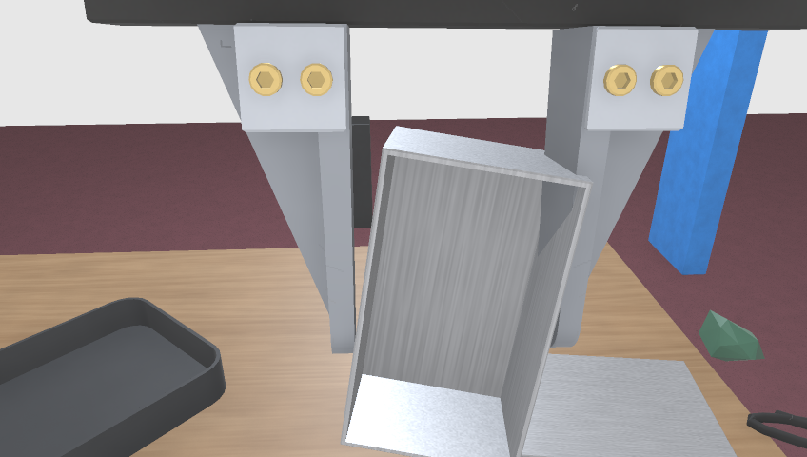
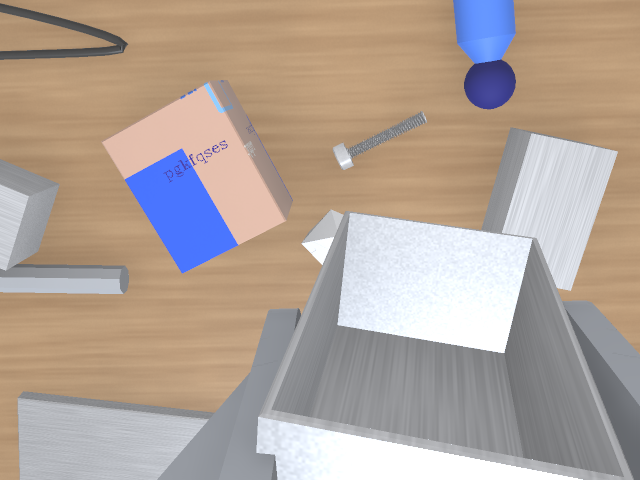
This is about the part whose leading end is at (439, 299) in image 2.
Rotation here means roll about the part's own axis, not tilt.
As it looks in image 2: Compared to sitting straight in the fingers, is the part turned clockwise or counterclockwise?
clockwise

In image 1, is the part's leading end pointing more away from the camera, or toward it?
toward
